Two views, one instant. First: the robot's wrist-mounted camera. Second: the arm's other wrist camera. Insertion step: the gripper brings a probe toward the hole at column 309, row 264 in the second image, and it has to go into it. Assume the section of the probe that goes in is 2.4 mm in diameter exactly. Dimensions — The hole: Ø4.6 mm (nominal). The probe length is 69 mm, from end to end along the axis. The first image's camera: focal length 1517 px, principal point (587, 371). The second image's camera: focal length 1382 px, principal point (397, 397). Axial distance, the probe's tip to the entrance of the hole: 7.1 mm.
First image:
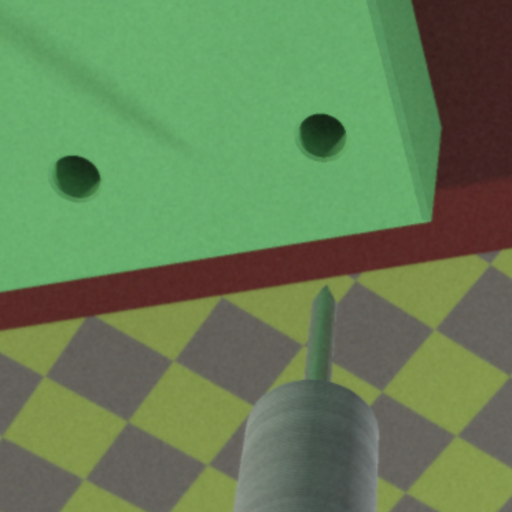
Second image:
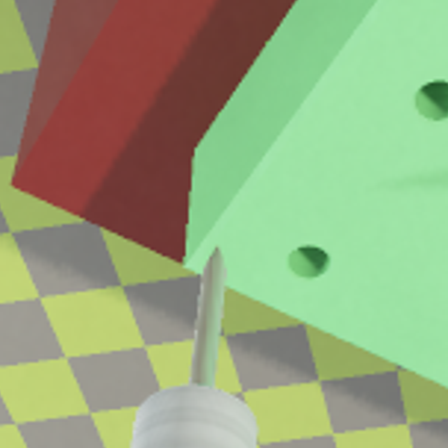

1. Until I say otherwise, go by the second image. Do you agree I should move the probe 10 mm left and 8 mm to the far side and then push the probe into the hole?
No. That move goes the wrong way. Tilt the probe's back end 2° right and 3° to the near side, pivoting on its tip. Move the probe 10 mm right and 8 mm to the far side. Then slide it straight in.
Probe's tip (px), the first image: (326, 286)
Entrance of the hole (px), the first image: (322, 137)
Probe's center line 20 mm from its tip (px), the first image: (315, 405)
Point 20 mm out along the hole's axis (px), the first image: (295, 238)
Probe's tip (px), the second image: (217, 246)
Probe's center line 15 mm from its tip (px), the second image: (205, 353)
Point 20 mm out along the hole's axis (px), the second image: (310, 392)
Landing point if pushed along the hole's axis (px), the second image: (220, 204)
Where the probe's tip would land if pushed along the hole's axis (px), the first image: (333, 250)

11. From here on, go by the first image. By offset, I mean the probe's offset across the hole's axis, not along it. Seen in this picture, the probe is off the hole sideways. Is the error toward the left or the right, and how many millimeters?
Toward the right, 4 mm
